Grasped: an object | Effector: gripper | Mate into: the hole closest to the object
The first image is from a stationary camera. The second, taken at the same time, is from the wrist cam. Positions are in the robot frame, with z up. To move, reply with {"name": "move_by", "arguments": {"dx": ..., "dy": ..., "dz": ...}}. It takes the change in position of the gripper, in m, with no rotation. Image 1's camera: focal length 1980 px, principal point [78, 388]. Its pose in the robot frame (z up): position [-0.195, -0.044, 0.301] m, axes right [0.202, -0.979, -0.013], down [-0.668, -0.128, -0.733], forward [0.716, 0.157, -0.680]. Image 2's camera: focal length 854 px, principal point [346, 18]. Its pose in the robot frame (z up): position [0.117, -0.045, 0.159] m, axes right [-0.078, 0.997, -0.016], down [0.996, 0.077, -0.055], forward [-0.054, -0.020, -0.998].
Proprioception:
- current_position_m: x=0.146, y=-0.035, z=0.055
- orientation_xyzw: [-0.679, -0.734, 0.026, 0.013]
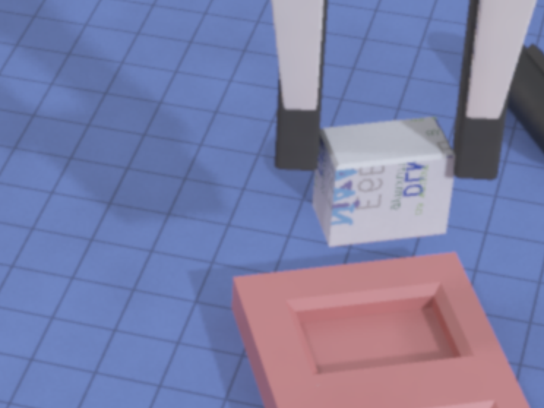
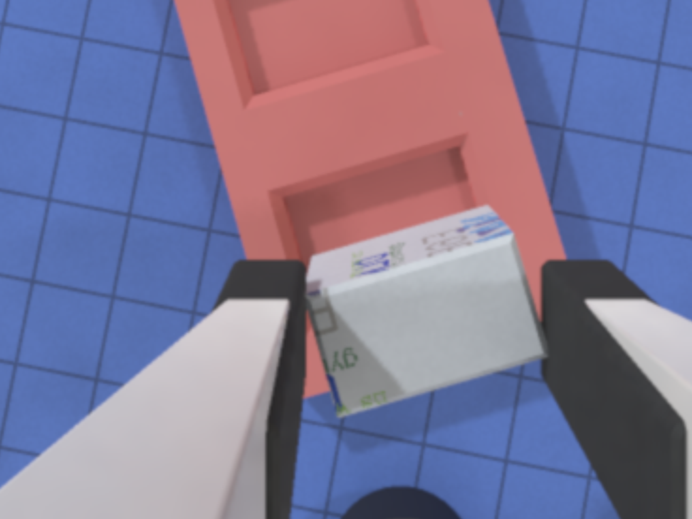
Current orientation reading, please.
[-0.679, -0.734, 0.026, 0.013]
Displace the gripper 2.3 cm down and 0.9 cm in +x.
{"name": "move_by", "arguments": {"dx": 0.009, "dy": 0.000, "dz": -0.023}}
